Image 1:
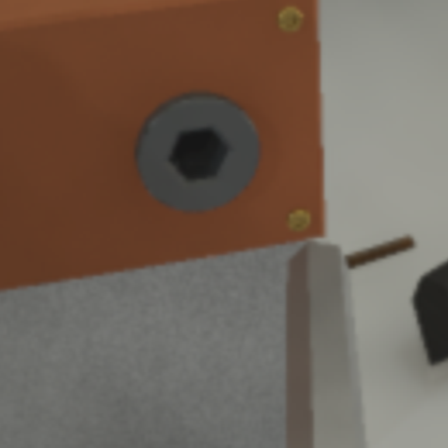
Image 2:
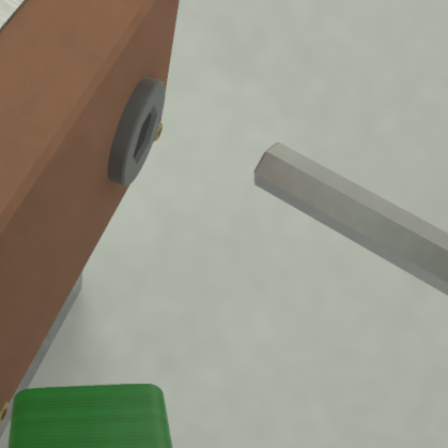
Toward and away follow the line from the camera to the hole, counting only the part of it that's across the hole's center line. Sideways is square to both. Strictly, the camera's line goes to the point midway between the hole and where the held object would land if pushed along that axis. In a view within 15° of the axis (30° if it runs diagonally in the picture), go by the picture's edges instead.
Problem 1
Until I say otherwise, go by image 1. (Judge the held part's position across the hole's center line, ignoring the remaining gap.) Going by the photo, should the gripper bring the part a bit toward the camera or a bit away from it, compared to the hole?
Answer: A bit toward the camera, 15.1 mm.

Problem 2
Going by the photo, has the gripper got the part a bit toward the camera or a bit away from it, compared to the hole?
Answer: A bit away from the camera, 15.1 mm.

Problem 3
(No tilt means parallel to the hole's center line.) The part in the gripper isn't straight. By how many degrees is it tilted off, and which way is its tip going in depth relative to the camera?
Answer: 7°, tip away from the camera

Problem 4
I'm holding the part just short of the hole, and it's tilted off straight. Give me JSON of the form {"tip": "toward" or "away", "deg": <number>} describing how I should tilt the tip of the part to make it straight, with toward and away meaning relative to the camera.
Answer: {"tip": "toward", "deg": 7}

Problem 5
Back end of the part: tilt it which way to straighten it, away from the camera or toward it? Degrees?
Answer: Away from the camera, 7°

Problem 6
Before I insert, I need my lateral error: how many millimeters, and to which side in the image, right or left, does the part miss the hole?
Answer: 9.0 mm, right

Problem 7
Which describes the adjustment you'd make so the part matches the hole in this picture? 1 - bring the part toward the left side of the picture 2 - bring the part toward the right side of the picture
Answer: 1

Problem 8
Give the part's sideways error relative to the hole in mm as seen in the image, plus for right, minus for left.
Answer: +9.0 mm

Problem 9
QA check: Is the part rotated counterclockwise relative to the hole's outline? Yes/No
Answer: No

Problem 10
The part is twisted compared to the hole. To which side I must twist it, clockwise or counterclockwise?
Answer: Counterclockwise

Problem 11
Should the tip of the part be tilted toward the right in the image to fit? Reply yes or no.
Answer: no

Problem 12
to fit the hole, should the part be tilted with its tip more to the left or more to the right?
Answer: left

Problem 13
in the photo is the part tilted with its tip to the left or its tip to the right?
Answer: right
